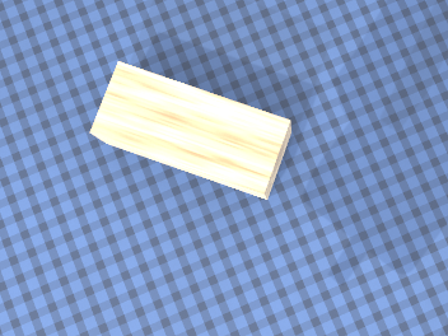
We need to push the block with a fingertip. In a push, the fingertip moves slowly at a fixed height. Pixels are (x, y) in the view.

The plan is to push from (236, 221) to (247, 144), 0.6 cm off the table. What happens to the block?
It slides, and turns counterclockwise by about 35° (seen from above).
